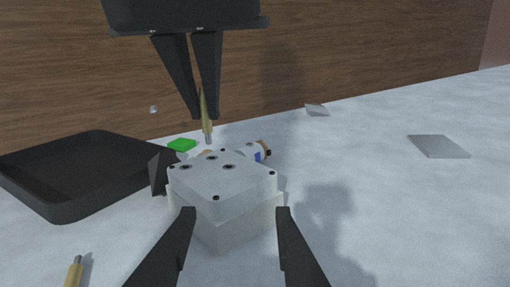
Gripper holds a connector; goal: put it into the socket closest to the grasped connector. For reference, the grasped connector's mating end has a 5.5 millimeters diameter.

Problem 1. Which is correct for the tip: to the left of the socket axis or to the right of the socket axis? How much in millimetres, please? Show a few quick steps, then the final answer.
Tip at [209, 143], socket at [212, 158]
Gap along the axis ≈ 12.5 mm
Pushed straight in, it lands at [210, 156]
Its miss has a component of 1.4 px left
Scale that way ≈ 1.14 px/mm
Offset = 1.4 / 1.14 = 1.2 mm
Answer: Left, 1.2 mm
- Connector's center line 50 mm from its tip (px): [202, 87]
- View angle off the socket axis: 67 deg
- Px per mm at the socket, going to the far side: 0.4
